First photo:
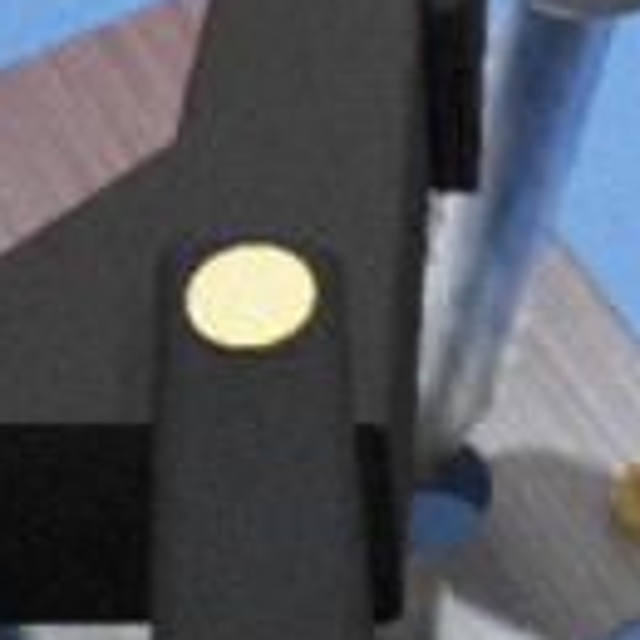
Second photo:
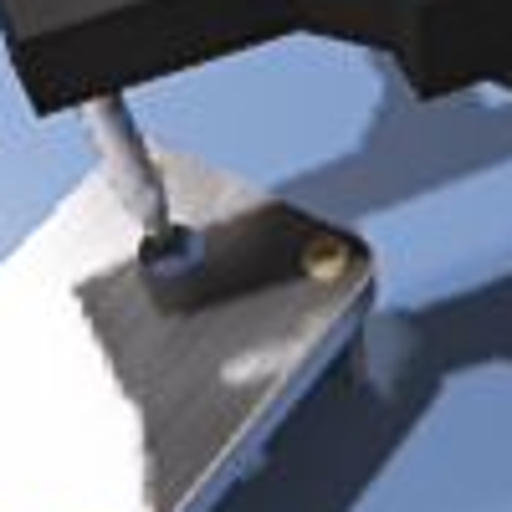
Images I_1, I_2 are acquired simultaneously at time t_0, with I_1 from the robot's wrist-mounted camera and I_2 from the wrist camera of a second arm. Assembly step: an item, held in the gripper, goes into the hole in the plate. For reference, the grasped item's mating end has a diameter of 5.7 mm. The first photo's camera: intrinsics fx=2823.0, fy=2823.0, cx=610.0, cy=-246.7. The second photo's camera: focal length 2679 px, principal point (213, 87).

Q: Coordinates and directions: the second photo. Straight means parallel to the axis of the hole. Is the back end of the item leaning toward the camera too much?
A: No

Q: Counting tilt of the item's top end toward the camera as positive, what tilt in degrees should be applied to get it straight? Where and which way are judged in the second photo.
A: 11.0°

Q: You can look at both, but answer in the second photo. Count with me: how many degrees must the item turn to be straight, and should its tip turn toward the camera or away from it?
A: 11.0 degrees, away from the camera.

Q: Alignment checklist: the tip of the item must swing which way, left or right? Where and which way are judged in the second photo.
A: left

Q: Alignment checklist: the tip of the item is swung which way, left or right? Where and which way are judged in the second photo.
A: right

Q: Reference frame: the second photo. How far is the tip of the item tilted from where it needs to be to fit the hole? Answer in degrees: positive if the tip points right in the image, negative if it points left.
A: +12.3°
